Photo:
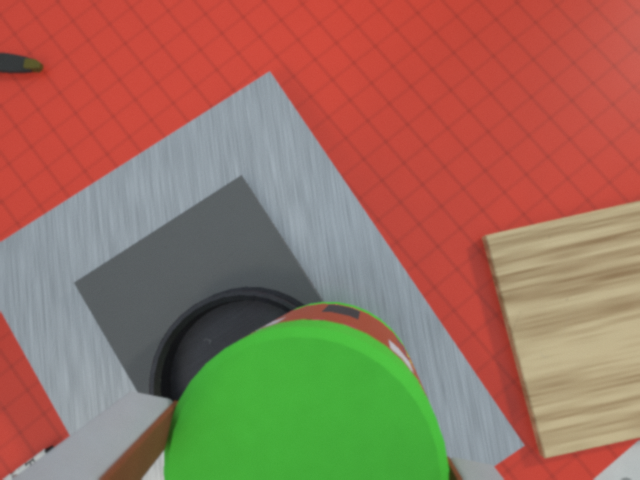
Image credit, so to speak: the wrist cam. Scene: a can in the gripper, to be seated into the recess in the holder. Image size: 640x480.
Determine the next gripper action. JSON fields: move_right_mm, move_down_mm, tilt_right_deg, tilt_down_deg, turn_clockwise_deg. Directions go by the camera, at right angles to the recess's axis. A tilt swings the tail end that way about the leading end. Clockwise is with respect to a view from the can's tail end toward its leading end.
{"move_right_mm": -34.9, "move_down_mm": 1.3, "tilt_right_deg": 4, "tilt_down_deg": -5, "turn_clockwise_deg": 0}
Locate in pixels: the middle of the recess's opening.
[241, 384]
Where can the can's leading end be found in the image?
[330, 385]
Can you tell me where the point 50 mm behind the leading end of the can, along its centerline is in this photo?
[314, 432]
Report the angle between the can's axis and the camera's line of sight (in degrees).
15.0°
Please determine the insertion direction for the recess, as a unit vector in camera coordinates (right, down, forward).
[0.03, 0.11, 0.99]
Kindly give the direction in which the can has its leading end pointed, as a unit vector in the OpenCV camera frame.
[0.10, 0.03, 0.99]
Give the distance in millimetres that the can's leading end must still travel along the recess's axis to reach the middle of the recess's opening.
Unclear when looking along the axis: about 0 to 17 mm. A side view would settle it.
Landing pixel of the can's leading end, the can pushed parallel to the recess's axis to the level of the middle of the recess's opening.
[330, 381]
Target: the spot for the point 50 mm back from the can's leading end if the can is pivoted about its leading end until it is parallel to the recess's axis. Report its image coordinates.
[327, 416]
